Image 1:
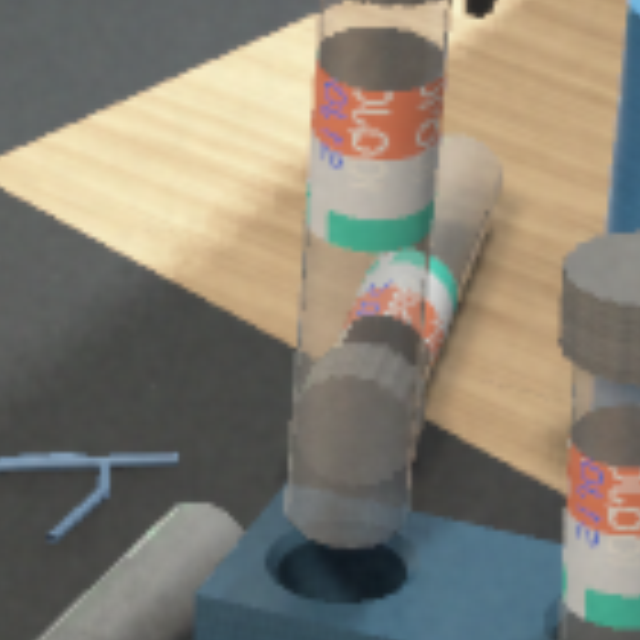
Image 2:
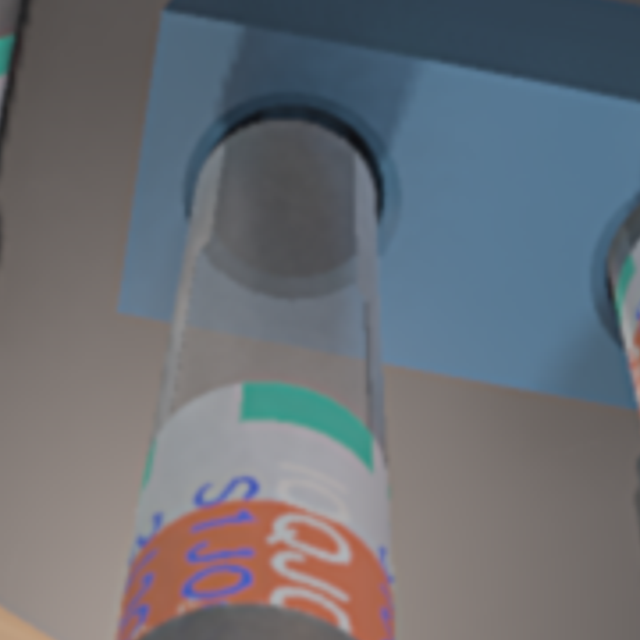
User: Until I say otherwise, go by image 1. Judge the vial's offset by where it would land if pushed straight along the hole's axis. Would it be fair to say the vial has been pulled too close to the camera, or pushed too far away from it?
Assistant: pushed
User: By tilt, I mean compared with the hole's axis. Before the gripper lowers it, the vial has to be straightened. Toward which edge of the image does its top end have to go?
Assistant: Left
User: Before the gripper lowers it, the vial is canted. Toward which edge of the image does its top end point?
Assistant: Right
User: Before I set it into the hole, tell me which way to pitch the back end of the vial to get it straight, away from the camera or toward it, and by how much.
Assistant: Away from the camera by 5.5°
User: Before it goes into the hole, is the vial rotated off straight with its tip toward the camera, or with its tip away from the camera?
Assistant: It's rotated with its tip away from the camera.
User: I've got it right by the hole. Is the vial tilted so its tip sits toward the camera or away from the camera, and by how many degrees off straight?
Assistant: Tip away from the camera, 5.5°
